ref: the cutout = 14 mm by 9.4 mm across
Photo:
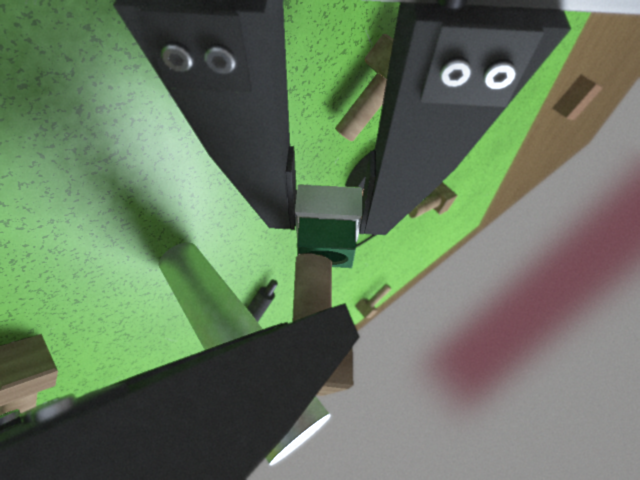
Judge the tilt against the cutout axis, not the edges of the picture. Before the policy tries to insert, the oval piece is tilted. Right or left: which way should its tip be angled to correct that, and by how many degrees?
Right, 2.3 degrees

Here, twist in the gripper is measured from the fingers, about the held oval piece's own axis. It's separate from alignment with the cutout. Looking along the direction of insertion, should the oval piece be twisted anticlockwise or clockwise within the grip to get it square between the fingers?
clockwise

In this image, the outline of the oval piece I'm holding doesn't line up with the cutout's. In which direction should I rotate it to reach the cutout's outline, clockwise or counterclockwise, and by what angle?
Counterclockwise, 26.4°.

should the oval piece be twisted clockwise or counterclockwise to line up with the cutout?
counterclockwise

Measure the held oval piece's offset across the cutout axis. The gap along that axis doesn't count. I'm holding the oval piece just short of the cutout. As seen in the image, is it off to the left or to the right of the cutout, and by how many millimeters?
To the left, 3.9 mm
